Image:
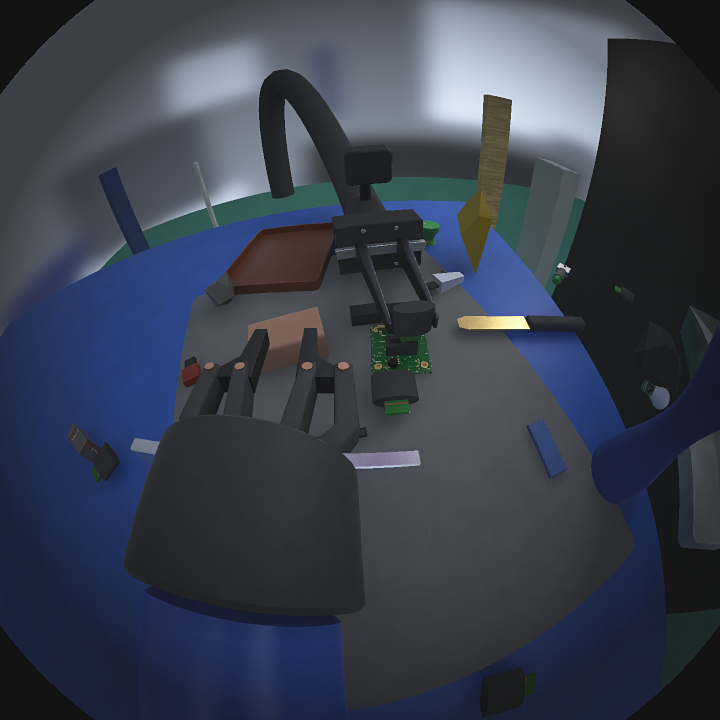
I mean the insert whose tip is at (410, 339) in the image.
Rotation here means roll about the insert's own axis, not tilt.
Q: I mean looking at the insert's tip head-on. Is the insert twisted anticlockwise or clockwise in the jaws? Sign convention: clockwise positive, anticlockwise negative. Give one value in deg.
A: +5
